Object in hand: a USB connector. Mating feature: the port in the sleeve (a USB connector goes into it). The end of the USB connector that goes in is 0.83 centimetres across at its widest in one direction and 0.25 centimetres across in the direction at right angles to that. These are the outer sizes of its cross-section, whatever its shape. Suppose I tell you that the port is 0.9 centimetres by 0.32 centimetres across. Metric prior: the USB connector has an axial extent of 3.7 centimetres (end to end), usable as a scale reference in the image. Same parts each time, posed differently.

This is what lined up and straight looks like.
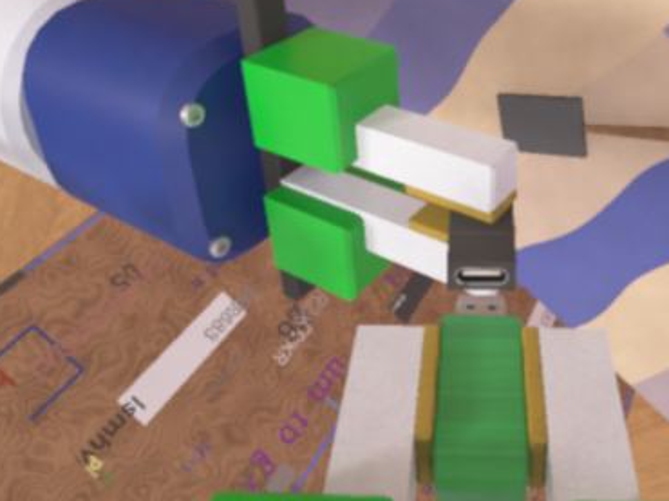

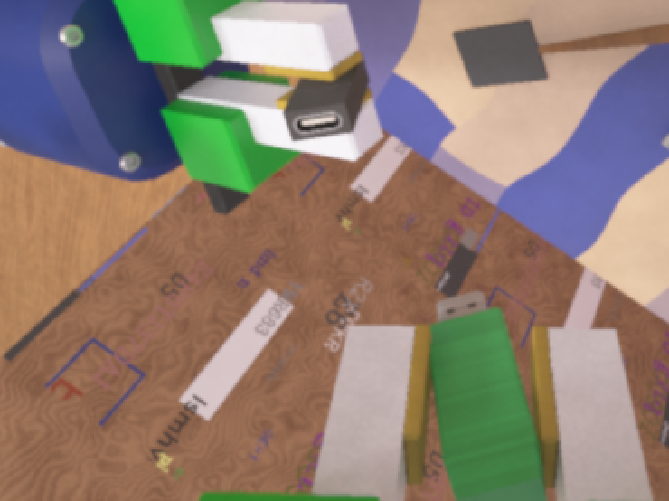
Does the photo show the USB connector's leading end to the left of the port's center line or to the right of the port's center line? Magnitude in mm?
right, 32 mm
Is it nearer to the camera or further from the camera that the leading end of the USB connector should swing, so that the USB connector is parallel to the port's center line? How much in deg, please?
nearer, 3 deg
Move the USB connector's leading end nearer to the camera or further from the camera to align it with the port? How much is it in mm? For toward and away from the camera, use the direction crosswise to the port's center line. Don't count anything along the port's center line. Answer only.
nearer, 13 mm
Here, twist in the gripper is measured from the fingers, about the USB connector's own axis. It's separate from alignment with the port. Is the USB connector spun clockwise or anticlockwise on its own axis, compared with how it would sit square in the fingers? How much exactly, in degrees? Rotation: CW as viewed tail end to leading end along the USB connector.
anticlockwise, 11 deg

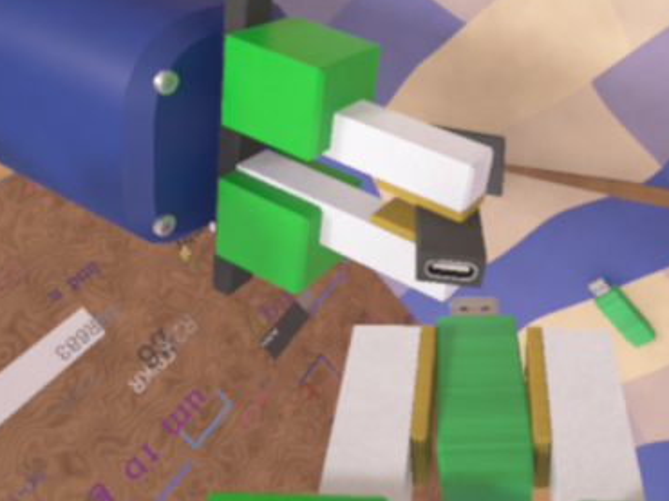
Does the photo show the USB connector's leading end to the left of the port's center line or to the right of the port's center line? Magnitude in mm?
right, 3 mm
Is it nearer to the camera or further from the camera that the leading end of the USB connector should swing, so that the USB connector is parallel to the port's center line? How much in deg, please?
further, 1 deg
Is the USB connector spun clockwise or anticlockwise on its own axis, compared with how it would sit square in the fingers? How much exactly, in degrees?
0 deg

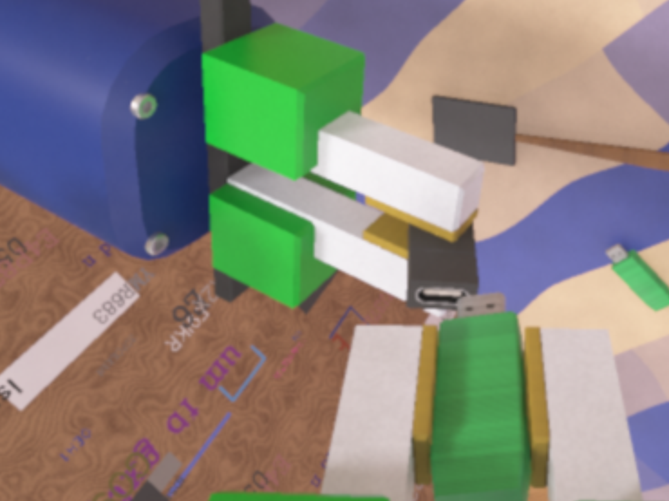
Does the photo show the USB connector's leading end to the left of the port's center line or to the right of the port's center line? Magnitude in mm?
right, 7 mm
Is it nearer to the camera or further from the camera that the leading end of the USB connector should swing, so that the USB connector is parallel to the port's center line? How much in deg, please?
nearer, 1 deg
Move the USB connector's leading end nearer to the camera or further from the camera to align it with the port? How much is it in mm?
further, 2 mm
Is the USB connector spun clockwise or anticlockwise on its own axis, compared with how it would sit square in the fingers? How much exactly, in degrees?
anticlockwise, 11 deg
